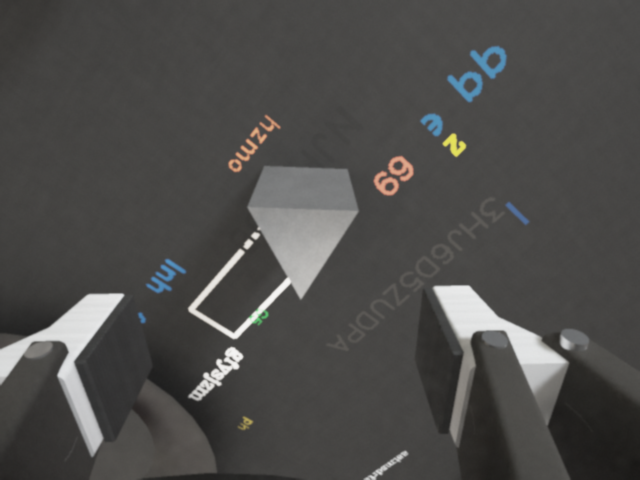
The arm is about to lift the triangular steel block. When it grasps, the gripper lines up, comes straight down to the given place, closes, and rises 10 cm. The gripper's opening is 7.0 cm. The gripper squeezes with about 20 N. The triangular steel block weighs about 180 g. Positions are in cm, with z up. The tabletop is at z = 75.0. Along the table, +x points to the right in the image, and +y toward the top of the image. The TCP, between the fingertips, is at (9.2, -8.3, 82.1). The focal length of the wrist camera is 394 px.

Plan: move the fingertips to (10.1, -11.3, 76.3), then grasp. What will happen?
The fingers miss it, and close on air.

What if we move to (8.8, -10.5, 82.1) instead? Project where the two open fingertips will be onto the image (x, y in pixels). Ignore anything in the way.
(143, 394) and (393, 388)

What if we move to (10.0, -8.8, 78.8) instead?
(208, 278) and (416, 273)

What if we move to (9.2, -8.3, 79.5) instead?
(176, 278) and (398, 273)

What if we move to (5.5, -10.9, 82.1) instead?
(30, 405) and (277, 399)
